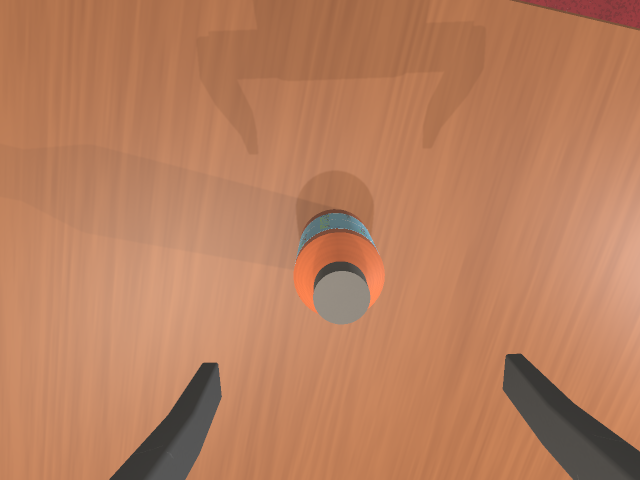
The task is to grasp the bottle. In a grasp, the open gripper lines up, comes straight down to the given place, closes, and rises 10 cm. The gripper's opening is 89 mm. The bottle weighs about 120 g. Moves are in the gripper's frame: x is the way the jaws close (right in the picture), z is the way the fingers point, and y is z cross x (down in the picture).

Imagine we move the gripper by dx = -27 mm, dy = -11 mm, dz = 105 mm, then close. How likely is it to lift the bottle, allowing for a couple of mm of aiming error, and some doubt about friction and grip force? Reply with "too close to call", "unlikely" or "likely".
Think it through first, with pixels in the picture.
Open fingertips: (215, 255) and (374, 250)
Their height above the table: 70 mm
Way in: a finger hits the bottle at (376, 263).
Answer: unlikely
